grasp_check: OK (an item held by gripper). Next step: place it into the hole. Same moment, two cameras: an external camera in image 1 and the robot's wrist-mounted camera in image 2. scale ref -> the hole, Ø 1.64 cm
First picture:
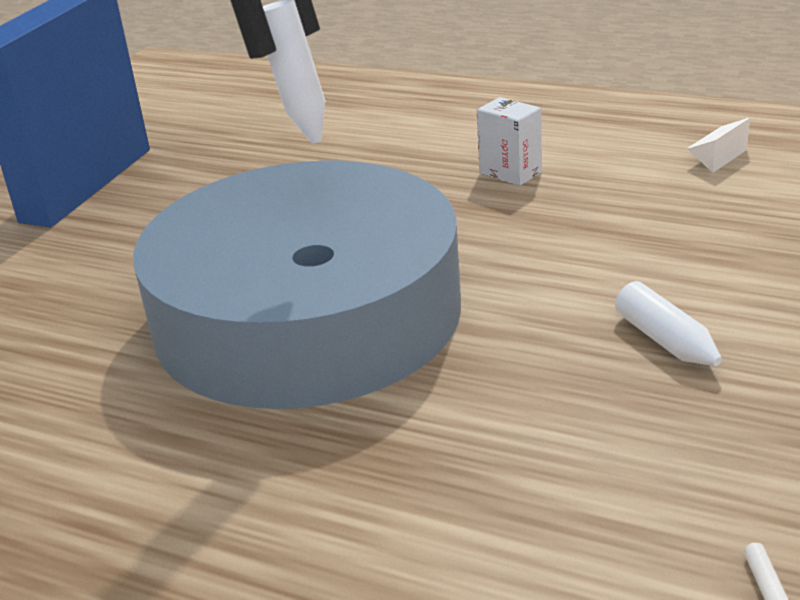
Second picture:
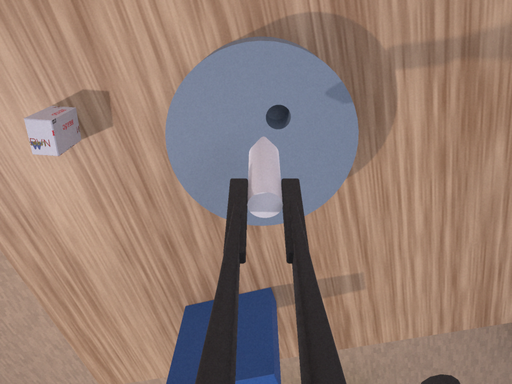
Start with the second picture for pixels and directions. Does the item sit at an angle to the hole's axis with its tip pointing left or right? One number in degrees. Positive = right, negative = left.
1
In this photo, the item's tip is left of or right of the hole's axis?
left
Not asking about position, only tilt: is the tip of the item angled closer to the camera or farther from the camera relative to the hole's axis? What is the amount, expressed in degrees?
14 deg closer
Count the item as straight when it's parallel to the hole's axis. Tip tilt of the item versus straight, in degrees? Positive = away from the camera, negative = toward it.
-14°
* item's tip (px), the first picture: x=316, y=141
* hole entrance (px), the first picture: x=313, y=255
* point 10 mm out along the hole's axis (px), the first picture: x=309, y=233
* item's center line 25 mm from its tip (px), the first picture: x=296, y=76
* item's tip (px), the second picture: x=263, y=139
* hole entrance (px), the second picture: x=278, y=117
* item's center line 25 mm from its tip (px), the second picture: x=264, y=168
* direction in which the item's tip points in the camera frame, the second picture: [0.00, -0.66, 0.75]
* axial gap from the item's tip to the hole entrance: 44 mm
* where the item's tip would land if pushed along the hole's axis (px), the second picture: x=262, y=117
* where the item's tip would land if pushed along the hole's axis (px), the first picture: x=330, y=244
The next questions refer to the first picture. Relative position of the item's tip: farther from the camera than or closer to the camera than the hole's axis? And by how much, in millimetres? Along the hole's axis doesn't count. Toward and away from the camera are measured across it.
7 mm farther
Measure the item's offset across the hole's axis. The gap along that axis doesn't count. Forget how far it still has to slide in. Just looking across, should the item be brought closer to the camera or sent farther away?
closer
